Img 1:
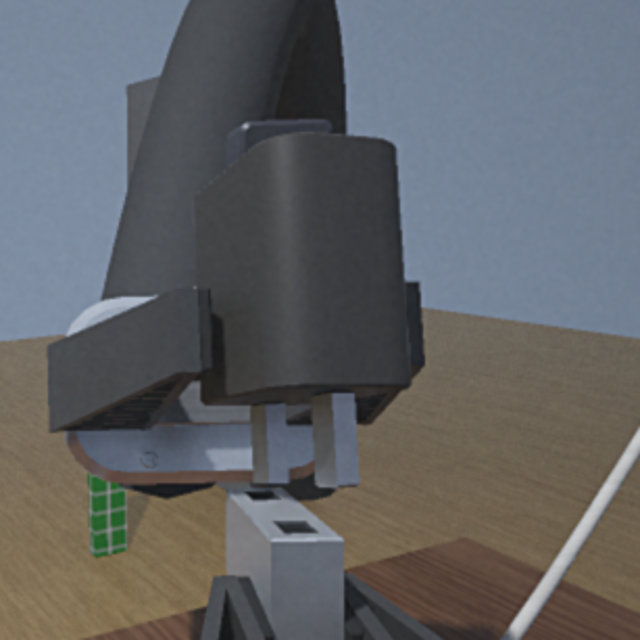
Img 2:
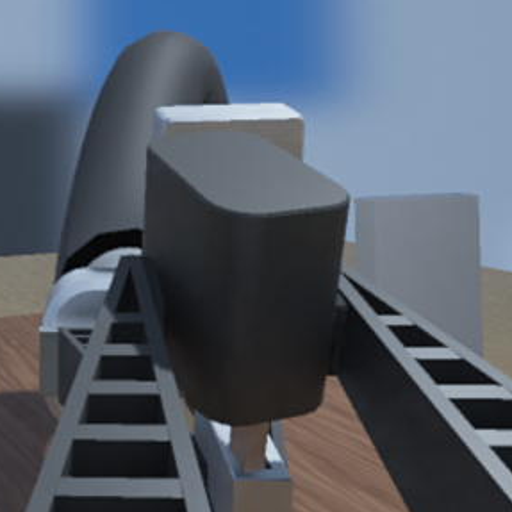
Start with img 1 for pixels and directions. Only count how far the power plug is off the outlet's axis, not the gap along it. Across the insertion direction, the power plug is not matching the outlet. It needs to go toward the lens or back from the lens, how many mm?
Toward the lens, 4.8 mm.

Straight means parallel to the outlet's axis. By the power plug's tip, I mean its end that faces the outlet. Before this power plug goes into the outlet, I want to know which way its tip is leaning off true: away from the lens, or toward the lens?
Toward the lens

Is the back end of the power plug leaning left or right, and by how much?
Left, 3°

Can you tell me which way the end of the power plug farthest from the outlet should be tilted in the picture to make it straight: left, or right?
Right

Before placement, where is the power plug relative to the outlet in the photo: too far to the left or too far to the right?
It's too far to the right.

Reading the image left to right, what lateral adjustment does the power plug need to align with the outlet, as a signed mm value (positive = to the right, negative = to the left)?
-4.0 mm
